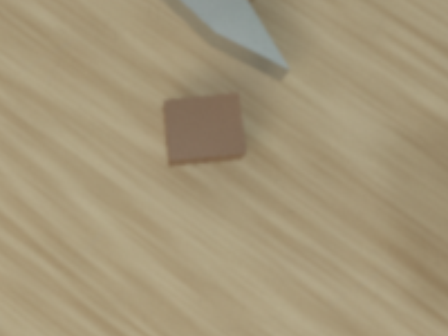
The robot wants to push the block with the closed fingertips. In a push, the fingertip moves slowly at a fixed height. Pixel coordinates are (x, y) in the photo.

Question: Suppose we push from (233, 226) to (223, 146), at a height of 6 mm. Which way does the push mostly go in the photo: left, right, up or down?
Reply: up

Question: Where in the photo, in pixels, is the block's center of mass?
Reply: (202, 130)

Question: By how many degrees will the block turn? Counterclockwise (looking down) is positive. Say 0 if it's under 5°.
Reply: 25
